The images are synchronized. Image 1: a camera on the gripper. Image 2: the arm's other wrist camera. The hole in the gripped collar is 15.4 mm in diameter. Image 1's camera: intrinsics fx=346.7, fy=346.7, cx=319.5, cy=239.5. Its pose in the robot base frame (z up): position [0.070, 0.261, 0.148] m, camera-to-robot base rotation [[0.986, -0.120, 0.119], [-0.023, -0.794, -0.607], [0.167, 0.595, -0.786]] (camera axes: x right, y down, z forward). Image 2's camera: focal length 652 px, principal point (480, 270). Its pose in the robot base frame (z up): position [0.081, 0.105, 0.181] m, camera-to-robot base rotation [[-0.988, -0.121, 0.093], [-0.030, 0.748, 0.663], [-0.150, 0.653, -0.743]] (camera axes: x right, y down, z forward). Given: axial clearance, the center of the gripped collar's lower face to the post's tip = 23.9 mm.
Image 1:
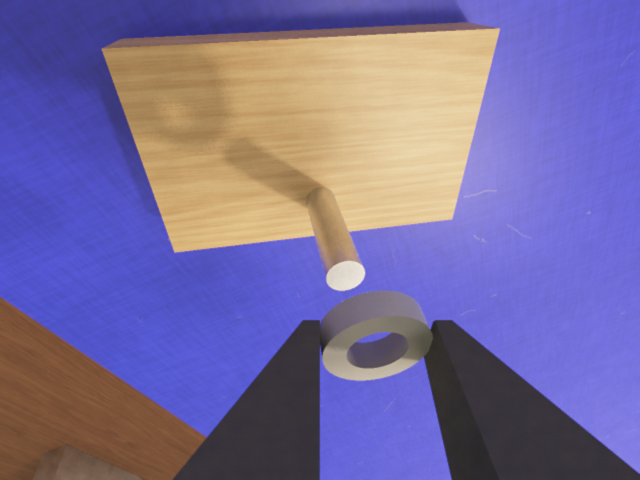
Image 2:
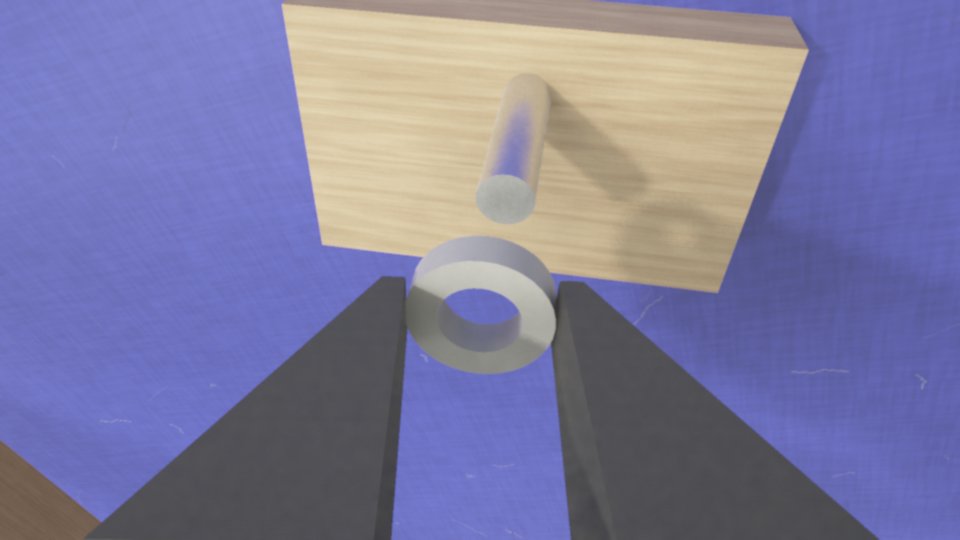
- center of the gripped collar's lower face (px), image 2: (483, 293)
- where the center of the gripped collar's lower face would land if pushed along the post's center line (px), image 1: (348, 264)
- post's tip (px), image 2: (505, 200)
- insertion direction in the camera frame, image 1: [-0.17, -0.60, 0.79]
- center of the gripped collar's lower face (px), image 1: (370, 325)
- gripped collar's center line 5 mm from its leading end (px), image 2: (480, 311)
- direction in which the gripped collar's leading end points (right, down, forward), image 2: [0.11, -0.62, 0.78]
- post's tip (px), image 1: (345, 276)
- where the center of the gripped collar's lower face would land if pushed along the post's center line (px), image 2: (500, 218)
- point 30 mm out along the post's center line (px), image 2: (484, 298)
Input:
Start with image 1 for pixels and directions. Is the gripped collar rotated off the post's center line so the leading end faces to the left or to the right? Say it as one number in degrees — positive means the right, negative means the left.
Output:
3
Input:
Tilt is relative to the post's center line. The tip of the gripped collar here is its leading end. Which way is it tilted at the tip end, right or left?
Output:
right
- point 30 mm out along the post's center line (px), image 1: (372, 357)
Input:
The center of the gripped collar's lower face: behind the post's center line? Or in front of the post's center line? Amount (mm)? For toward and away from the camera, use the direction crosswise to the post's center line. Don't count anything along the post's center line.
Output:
in front, 4 mm
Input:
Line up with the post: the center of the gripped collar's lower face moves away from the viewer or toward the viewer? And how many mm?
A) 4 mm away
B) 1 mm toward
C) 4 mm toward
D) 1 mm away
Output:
A
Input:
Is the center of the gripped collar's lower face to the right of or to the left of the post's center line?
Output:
right
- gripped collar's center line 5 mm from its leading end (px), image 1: (375, 341)
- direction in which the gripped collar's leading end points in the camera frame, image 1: [-0.13, -0.64, 0.76]
